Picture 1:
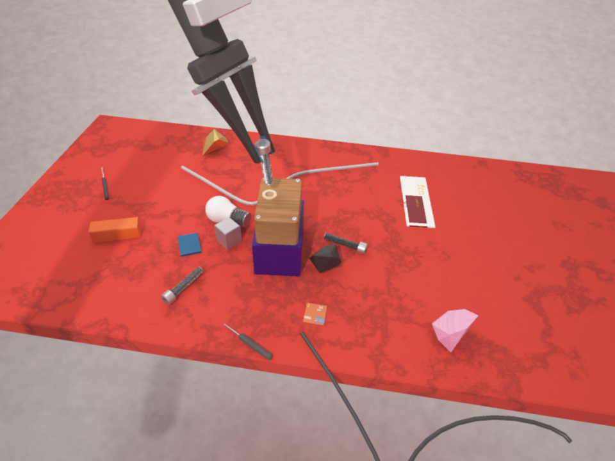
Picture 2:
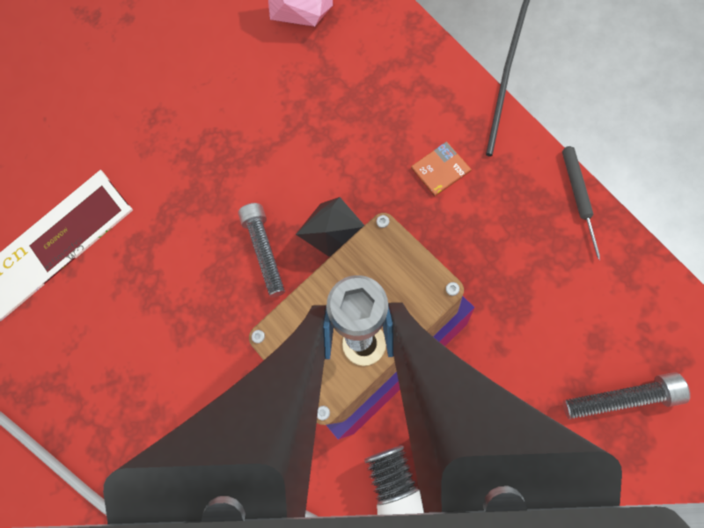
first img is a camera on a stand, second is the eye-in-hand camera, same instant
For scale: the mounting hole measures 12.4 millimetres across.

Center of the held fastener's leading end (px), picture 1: (268, 182)
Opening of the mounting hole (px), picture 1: (269, 194)
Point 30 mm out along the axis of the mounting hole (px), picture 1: (268, 176)
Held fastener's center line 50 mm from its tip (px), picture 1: (264, 154)
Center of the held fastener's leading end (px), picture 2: (358, 337)
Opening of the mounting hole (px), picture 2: (363, 343)
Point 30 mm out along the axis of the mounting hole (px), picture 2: (355, 334)
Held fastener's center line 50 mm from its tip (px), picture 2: (357, 315)
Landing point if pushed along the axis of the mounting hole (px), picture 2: (364, 343)
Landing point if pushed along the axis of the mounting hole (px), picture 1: (269, 194)

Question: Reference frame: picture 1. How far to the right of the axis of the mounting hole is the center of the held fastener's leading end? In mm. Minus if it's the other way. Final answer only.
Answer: -0.2

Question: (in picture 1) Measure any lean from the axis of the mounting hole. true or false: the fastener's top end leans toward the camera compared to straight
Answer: true

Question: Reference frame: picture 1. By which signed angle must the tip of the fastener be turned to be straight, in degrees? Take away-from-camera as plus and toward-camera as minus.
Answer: -5.2°

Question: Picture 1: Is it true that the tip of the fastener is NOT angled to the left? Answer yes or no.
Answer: yes
